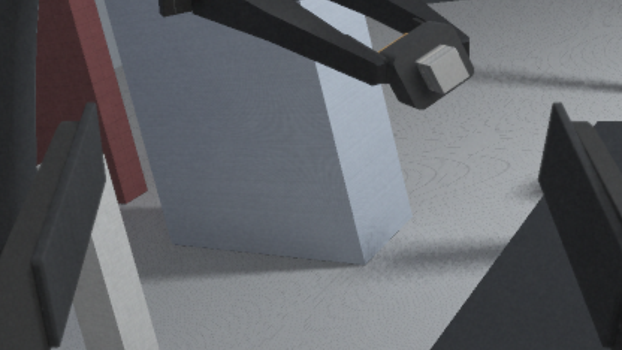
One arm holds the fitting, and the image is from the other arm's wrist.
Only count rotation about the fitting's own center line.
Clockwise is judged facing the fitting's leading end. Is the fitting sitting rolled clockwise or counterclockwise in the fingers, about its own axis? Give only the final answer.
counterclockwise
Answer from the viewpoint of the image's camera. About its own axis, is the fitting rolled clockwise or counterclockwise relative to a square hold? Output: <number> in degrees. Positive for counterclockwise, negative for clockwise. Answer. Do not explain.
20
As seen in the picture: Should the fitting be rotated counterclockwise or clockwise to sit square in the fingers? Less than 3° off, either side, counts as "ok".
clockwise
